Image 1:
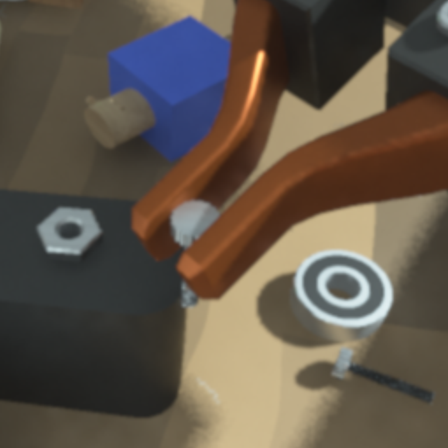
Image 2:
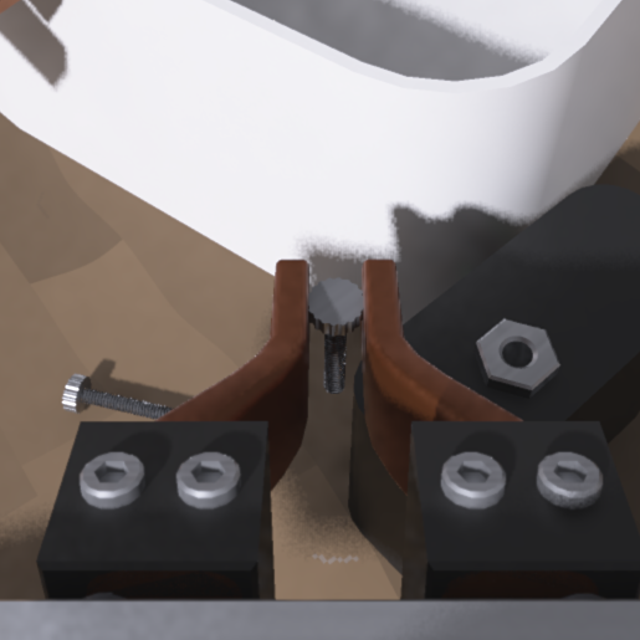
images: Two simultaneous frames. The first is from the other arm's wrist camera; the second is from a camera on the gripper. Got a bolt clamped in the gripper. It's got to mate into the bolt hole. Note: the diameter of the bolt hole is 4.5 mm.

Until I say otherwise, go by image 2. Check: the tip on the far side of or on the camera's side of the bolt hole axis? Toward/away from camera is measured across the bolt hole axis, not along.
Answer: camera's side
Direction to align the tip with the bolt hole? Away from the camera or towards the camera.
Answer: away
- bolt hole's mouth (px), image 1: (69, 228)
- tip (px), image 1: (189, 300)
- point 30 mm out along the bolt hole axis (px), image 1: (50, 98)
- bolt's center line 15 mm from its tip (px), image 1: (193, 244)
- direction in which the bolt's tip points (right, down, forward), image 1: [0.04, 0.61, 0.79]
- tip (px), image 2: (334, 385)
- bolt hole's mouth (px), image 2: (518, 352)
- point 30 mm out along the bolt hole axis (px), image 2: (559, 219)
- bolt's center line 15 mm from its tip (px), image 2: (335, 327)
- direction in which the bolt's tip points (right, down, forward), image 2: [0.00, 0.59, 0.81]
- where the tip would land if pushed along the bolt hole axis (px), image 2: (334, 386)
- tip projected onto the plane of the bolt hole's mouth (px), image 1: (189, 301)
